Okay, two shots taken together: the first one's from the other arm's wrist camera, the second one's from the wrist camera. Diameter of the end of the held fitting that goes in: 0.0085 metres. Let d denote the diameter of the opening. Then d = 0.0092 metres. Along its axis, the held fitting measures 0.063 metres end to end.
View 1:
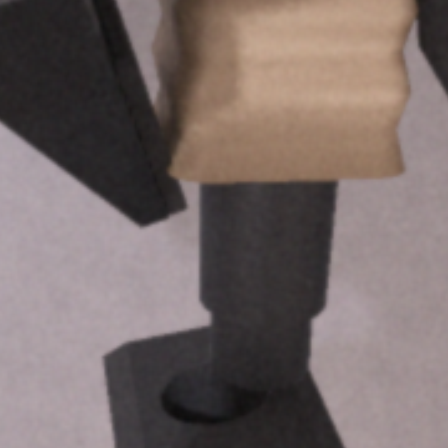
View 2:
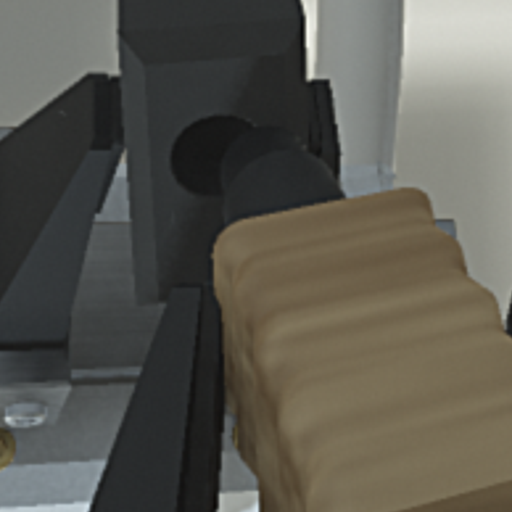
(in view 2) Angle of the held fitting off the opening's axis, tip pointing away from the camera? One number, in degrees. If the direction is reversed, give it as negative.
1
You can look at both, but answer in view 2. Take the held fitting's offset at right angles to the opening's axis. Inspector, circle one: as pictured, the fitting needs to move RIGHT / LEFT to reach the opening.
Left
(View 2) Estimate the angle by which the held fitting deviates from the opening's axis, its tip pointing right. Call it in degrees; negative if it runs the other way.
-10
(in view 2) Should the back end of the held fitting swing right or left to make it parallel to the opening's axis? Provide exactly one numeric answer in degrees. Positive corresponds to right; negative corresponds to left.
-10
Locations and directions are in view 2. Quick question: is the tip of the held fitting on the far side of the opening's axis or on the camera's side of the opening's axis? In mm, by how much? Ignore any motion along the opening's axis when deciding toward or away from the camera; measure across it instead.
Far side, 0.5 mm
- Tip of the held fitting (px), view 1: [259, 365]
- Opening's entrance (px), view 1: [214, 389]
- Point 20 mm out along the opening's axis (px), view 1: [184, 172]
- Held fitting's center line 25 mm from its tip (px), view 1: [273, 80]
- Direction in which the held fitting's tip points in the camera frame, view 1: [-0.04, 0.97, 0.24]
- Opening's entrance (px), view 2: [219, 157]
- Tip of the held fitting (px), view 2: [262, 163]
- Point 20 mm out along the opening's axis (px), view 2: [235, 304]
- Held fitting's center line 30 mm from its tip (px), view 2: [369, 390]
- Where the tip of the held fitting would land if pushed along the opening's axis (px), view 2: [260, 154]
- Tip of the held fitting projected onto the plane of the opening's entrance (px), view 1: [261, 380]
